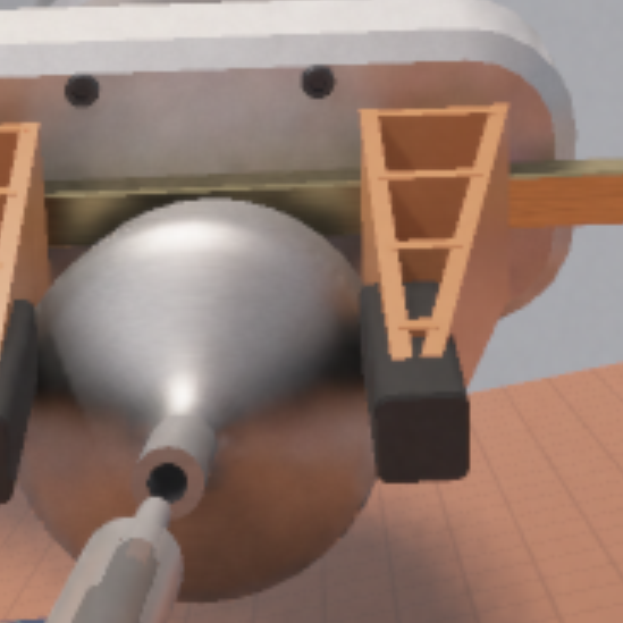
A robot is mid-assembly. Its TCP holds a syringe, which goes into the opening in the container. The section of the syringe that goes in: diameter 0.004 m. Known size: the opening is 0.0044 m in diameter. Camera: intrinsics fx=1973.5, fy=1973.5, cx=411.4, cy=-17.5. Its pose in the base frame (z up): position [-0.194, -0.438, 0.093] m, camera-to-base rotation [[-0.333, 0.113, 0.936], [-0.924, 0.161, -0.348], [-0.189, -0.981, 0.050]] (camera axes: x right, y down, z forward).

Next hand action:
It's lined up and straight, so guide it straight in.

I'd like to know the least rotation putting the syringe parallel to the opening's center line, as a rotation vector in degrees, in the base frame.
[0, 0, 0]

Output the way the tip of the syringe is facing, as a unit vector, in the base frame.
[0.95, -0.32, 0.03]

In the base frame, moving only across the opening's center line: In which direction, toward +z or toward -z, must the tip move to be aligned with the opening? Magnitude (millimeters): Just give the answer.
0.0 mm

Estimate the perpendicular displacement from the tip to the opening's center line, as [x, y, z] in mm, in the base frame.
[0.0, 0.0, 0.0]

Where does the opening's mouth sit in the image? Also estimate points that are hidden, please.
(167, 483)

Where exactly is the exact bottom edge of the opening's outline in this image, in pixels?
(167, 503)

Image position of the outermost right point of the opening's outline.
(187, 483)

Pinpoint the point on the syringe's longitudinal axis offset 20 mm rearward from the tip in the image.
(132, 566)

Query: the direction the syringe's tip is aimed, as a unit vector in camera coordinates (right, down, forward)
[-0.03, 0.03, 1.00]

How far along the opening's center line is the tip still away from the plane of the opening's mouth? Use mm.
Unclear from nearly end-on: roughly 7 to 30 mm. A side view would settle it.

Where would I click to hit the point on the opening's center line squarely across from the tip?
(155, 512)

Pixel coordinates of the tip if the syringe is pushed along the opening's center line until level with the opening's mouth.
(167, 483)

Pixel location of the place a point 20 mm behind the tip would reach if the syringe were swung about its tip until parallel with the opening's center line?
(132, 566)
